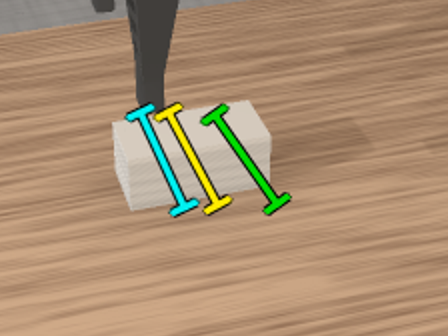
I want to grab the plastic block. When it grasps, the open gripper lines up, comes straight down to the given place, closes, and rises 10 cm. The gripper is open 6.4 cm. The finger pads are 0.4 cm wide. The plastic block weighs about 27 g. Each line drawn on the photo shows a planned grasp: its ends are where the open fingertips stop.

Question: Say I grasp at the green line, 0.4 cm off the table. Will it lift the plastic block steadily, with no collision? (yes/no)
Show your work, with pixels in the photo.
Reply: Open fingertips: (214, 114) and (277, 203)
Way in: clear.
The fingers overlap it by 1.8 cm from their tips.
Width at the pads: 2.5 cm
Once gripped, the pads press on it head-on.
Weight: about 27 g
Center of mass: (191, 154), 2.1 cm horizontally from the middle of where it's gripped
The pads can hold that.
Answer: yes
